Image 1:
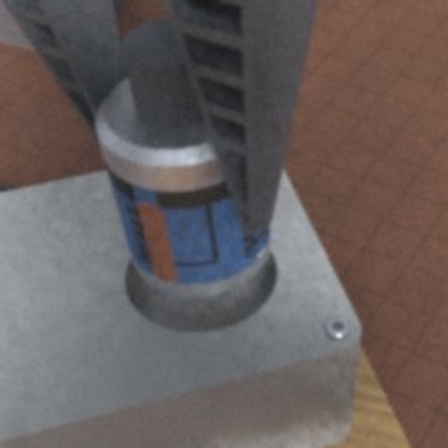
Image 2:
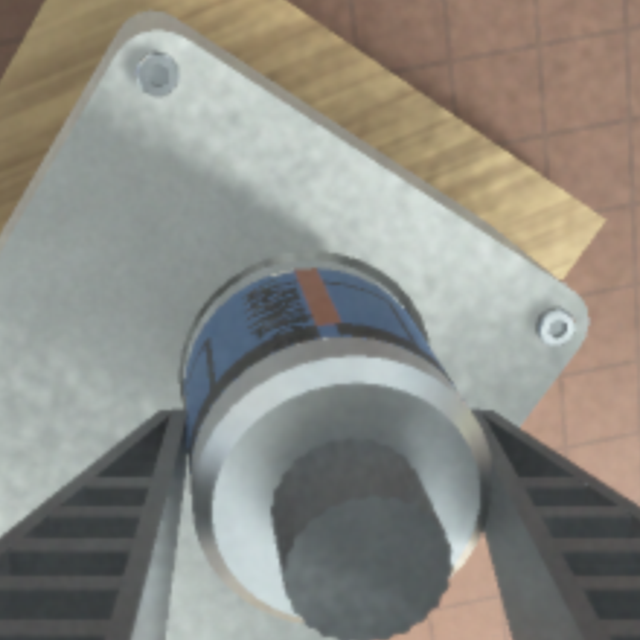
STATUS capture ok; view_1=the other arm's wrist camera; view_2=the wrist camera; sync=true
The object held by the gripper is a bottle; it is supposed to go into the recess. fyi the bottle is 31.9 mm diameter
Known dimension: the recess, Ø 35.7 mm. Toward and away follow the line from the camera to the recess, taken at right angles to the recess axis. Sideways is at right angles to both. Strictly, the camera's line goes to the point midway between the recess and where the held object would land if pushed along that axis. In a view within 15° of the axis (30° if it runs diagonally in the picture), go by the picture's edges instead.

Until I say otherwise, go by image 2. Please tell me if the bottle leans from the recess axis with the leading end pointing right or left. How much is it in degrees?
Right, 1°

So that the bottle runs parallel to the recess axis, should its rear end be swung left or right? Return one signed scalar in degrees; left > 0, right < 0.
-1

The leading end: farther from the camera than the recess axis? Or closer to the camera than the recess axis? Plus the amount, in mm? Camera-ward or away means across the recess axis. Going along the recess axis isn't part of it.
Closer, 2.8 mm

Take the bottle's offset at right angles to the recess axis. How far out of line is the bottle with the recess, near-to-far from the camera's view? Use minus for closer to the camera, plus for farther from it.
-2.8 mm

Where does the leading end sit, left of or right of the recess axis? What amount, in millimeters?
Left, 0.3 mm
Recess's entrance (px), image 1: (201, 273)
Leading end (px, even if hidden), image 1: (202, 251)
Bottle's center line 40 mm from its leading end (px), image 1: (175, 92)
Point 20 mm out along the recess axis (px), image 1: (191, 206)
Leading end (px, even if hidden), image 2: (302, 369)
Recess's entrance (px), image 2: (306, 374)
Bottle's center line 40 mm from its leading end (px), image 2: (351, 519)
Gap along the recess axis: 4.3 mm
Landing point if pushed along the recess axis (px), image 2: (297, 358)
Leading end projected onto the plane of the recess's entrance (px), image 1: (204, 265)
